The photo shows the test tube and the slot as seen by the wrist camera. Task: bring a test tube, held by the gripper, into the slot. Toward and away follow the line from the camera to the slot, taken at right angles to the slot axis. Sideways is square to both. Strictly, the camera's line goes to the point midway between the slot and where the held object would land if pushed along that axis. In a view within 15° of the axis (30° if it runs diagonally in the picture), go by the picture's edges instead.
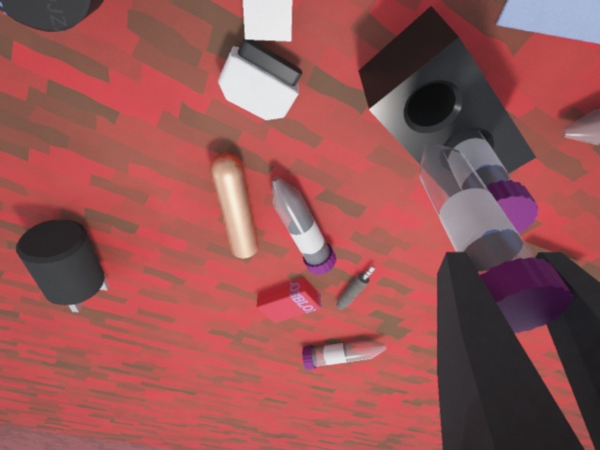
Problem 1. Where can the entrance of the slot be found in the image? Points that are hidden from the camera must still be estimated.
(432, 108)
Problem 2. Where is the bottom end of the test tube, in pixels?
(429, 146)
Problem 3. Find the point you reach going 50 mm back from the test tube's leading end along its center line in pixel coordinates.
(484, 239)
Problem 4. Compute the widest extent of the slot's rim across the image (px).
52 px
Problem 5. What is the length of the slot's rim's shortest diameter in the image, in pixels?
40 px
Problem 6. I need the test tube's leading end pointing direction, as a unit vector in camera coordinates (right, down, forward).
[-0.07, -0.69, 0.72]
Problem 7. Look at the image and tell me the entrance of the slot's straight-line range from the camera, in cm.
15.7 cm
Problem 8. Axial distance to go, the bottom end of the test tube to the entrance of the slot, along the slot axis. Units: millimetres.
9 mm
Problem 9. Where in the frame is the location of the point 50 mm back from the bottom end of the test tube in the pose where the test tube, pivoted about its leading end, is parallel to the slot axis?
(472, 242)
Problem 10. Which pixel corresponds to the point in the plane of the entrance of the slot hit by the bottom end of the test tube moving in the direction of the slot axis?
(423, 133)
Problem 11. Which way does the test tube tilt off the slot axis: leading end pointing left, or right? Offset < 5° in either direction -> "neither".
neither
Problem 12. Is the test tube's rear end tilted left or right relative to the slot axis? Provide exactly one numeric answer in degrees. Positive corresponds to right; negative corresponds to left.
3
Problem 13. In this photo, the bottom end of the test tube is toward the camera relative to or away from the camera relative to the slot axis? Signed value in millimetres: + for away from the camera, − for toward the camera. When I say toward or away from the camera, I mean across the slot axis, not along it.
9
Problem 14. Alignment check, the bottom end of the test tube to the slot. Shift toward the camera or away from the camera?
toward
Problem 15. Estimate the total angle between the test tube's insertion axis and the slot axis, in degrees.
4°
